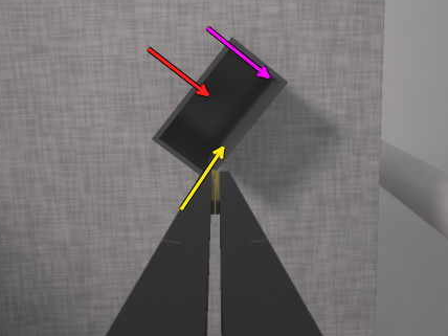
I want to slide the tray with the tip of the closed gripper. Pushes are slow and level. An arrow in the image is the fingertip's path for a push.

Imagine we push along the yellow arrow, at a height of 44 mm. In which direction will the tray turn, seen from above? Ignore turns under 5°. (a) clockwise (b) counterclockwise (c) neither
b

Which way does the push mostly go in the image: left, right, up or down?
up

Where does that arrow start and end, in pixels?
From (181, 208) to (222, 147)
